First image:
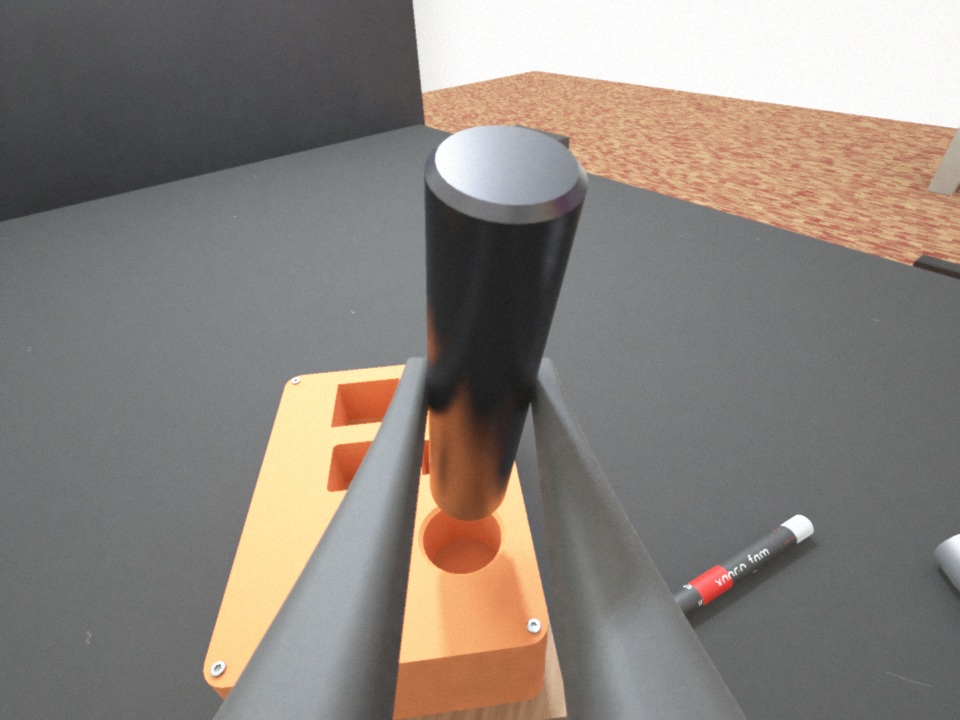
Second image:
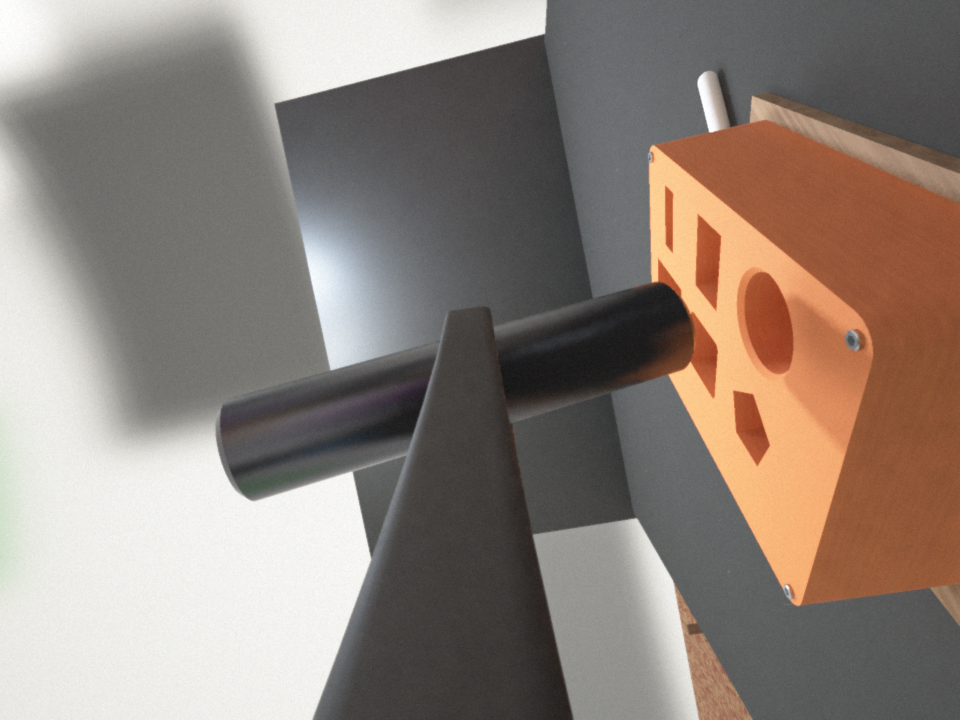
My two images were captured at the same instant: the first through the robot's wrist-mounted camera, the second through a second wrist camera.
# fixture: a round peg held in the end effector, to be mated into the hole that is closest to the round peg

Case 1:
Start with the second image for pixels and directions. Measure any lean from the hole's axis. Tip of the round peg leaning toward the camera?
No
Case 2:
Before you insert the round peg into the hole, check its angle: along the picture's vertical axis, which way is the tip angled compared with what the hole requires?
Up
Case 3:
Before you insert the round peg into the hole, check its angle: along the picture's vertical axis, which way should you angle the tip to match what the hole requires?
Down
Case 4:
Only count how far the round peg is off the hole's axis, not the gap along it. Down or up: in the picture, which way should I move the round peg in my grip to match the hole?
down
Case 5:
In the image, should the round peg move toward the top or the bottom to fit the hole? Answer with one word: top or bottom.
bottom
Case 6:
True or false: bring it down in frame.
True
